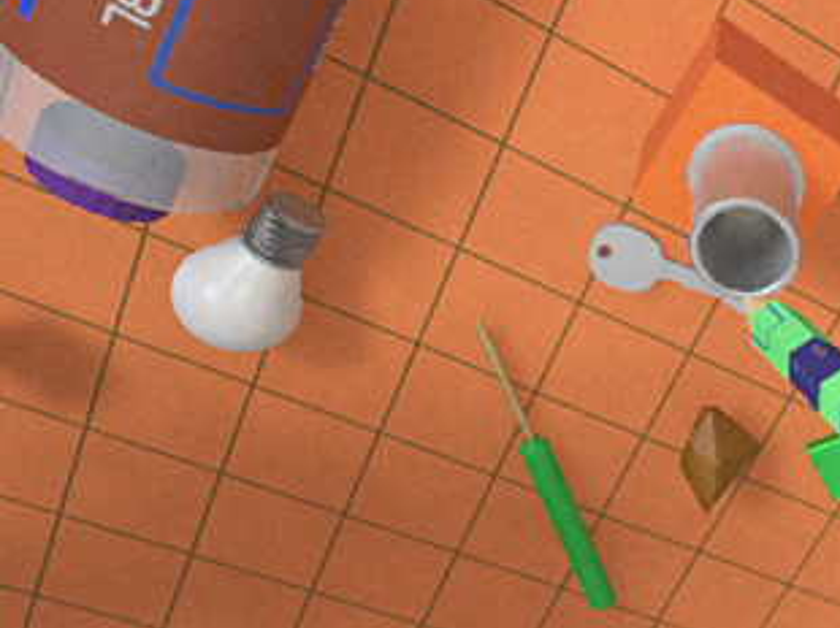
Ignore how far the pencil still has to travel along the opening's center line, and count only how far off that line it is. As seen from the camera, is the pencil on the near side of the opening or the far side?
far
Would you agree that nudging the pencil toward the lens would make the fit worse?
No
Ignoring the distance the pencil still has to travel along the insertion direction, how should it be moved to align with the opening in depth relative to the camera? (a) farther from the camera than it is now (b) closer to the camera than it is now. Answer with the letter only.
b
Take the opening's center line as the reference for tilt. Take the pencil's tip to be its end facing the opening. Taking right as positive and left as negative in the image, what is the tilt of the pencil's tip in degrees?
-21°
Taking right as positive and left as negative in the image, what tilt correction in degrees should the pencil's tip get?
21°
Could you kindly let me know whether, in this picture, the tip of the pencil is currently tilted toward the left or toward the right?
The tip is tilted toward the left.
